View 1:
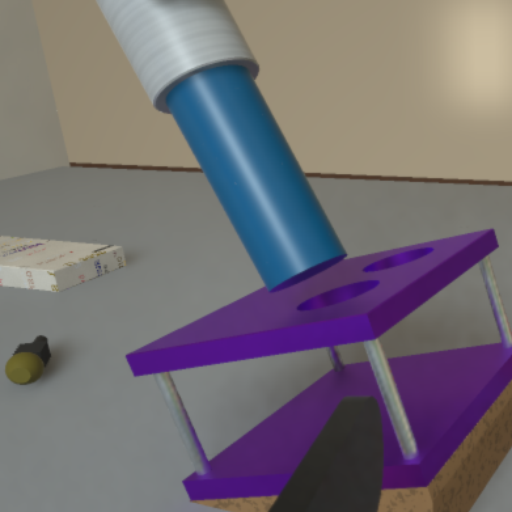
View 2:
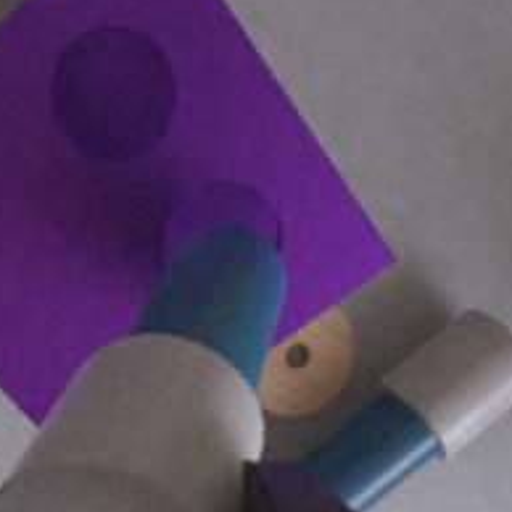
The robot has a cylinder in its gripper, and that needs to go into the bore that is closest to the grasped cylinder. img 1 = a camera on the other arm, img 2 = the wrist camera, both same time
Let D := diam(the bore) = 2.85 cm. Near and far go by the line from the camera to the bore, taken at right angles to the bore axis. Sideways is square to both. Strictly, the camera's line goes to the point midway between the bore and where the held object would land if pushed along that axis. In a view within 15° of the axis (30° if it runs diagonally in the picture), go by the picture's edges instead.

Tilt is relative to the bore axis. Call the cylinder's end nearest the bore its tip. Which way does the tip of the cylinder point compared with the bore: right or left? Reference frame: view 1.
Right
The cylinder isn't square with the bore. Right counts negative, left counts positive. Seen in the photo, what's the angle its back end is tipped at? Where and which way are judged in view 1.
8°
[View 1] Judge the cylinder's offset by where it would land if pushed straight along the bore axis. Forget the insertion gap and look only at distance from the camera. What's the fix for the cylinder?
Move it away from the camera.
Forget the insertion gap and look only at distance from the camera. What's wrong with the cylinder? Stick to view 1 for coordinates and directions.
Too close to the camera.
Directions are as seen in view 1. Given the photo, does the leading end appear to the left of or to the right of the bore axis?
left
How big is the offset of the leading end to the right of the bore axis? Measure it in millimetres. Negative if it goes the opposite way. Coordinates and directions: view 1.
-7
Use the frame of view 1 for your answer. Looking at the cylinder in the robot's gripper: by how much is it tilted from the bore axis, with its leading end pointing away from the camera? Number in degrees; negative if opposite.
-14
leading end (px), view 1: (309, 273)
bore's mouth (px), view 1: (338, 294)
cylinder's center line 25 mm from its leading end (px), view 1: (271, 204)
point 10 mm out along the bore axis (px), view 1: (328, 266)
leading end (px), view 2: (226, 282)
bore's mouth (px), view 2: (222, 242)
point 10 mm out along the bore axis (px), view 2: (226, 253)
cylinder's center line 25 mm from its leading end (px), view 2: (206, 326)
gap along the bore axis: 10 mm
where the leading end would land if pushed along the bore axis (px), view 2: (222, 270)
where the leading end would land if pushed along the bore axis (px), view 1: (319, 302)
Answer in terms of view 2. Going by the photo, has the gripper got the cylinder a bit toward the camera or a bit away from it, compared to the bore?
A bit away from the camera, 6 mm.
